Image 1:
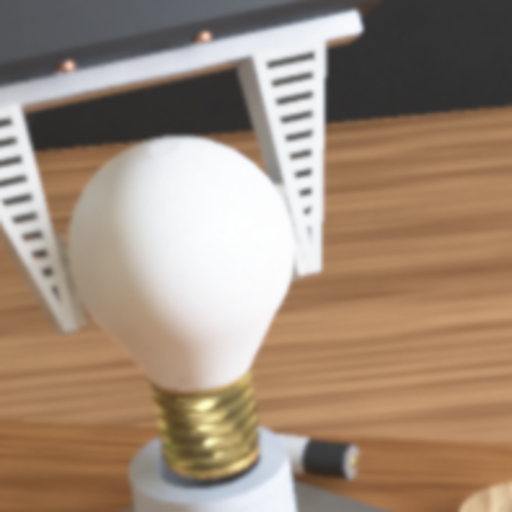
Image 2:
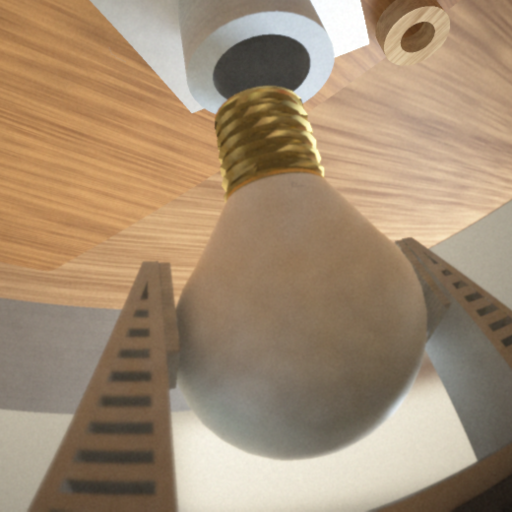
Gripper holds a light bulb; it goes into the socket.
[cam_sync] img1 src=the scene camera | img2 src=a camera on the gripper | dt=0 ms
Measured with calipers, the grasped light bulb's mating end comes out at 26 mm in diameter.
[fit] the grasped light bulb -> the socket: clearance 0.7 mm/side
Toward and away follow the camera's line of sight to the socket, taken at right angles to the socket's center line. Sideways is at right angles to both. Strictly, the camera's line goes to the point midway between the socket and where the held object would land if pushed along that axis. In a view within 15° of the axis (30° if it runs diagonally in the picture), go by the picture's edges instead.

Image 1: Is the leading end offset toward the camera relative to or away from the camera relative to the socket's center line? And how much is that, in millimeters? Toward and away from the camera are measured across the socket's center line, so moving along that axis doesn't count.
Toward, 9.0 mm
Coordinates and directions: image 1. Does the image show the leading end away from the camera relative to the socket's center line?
No
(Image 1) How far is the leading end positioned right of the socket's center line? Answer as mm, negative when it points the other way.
1.4
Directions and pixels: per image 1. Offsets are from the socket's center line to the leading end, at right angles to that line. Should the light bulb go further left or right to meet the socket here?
left
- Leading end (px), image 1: [212, 454]
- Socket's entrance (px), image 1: [208, 461]
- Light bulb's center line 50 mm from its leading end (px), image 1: [185, 280]
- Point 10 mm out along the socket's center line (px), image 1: [202, 428]
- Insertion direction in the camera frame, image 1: [0.07, 0.83, 0.55]
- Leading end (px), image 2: [258, 114]
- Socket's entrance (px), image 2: [262, 72]
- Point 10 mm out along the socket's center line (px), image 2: [270, 101]
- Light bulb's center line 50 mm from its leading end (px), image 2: [294, 297]
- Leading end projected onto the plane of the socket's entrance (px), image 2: [253, 94]
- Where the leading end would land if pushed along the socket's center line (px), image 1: [216, 478]
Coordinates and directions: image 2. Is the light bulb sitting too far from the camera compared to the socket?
Yes
